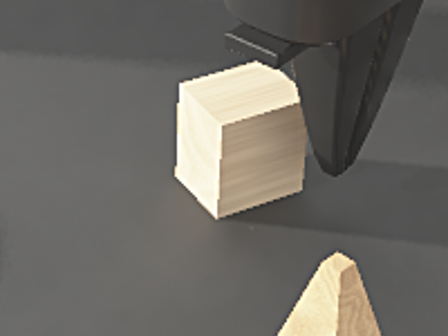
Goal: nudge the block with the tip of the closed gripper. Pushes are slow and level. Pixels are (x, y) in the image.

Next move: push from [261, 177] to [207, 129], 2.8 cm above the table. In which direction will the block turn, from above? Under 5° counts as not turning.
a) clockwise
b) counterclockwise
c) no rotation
a
